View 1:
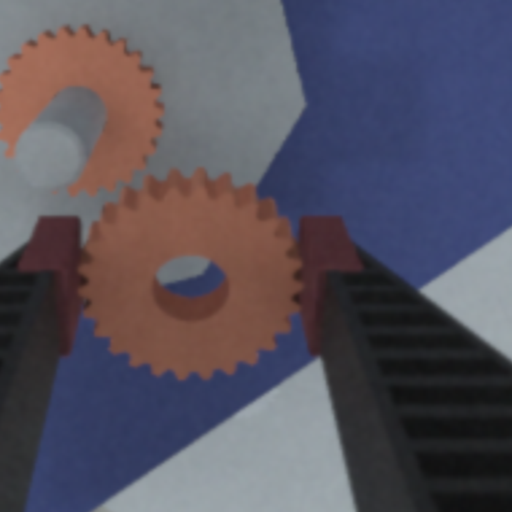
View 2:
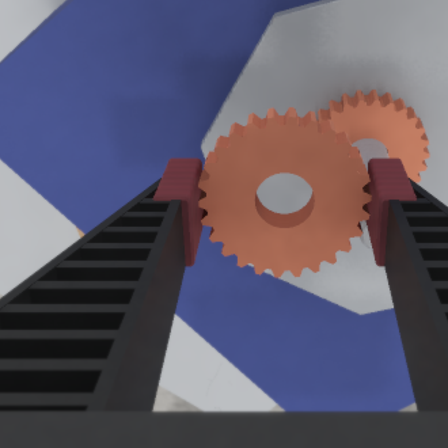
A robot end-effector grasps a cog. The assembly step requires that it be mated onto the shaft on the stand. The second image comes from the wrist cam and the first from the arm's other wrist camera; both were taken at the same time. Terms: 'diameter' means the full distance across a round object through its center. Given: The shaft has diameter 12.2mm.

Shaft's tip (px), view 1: (49, 158)
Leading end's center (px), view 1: (190, 265)
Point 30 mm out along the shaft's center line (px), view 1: (14, 210)
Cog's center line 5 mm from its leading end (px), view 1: (190, 281)
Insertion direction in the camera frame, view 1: [0.00, -0.31, 0.95]
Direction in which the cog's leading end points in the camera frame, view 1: [0.01, -0.46, 0.89]
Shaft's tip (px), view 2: (384, 234)
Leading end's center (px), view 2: (284, 187)
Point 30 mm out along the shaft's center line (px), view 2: (404, 320)
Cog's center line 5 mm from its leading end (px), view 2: (284, 196)
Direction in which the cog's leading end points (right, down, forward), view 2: [-0.01, -0.34, 0.94]
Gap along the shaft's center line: 6.4 mm
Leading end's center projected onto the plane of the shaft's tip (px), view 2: (284, 173)
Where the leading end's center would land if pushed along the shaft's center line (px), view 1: (191, 252)
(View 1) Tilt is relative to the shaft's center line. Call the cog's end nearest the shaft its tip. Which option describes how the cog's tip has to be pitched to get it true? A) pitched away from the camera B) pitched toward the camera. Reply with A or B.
A
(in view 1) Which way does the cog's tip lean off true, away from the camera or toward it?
Toward
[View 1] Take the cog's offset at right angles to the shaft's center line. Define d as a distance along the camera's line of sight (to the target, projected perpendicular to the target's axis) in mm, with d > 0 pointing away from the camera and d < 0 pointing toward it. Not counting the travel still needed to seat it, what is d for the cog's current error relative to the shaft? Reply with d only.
10.0
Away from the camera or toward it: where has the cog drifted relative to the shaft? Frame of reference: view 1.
Away from it
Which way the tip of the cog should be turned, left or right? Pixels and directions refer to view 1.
It should be turned to the right.
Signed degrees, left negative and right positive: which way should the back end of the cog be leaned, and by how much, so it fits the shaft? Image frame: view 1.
-2°
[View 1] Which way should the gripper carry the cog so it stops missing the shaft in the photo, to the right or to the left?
It should carry it to the left.
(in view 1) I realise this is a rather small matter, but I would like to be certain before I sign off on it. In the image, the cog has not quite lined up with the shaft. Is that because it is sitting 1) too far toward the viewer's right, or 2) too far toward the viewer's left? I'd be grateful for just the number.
1
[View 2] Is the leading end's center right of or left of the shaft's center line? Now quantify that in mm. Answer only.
21.5 mm left
